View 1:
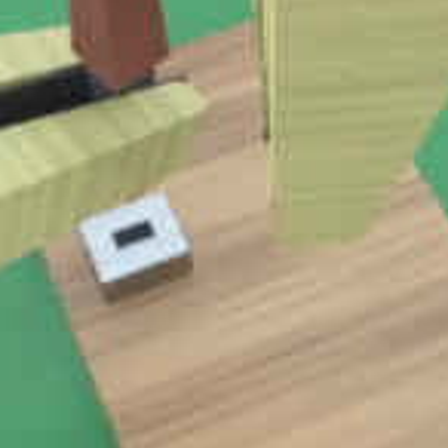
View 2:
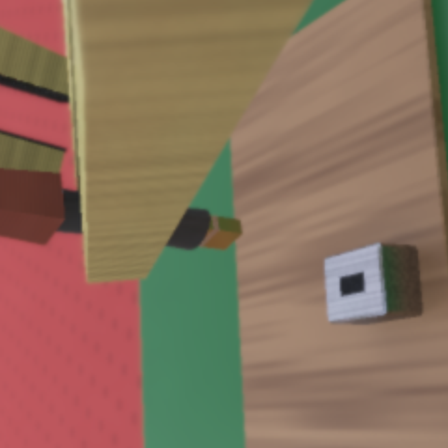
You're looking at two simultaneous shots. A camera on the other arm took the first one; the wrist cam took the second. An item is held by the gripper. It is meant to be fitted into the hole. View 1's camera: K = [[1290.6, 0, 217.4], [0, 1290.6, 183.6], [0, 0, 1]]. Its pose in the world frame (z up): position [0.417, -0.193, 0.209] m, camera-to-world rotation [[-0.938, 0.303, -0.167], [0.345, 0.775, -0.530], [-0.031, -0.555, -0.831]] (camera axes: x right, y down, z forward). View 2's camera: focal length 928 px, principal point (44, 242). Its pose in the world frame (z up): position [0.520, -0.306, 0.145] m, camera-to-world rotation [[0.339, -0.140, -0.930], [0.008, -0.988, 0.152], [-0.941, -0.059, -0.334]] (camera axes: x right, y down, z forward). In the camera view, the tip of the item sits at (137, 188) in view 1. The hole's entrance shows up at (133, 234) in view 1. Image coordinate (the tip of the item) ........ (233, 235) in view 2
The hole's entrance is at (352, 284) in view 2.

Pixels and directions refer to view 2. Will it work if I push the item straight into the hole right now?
Not yet. Swing the item's tail end 4° toward the bottom of the picture, pivoting on its tip. Twist it 17° clockwise, as seen from its tail end. Shift the item 0.0065 m toward the bottom of the picture and 0.0013 m nearer to the camera. Then guide it straight in.

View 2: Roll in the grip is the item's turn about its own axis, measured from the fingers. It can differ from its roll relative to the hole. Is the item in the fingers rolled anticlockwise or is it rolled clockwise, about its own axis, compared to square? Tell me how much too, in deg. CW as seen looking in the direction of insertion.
anticlockwise, 4°
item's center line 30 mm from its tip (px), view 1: (120, 47)
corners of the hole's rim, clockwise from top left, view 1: (109, 233), (149, 218), (157, 235), (117, 250)
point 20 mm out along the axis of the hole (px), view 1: (120, 154)
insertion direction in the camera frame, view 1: [0.03, 0.56, 0.83]
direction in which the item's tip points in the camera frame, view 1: [0.01, 0.51, 0.86]
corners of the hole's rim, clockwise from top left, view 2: (339, 277), (363, 271), (365, 291), (340, 296)
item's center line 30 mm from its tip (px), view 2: (47, 208)
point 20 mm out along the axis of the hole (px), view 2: (241, 278)
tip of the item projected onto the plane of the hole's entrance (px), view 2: (349, 243)
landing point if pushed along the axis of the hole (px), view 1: (149, 271)

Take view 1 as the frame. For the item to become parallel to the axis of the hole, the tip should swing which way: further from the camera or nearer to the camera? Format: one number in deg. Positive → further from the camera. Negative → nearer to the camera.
-3

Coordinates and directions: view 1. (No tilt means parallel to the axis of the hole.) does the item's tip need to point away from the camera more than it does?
no
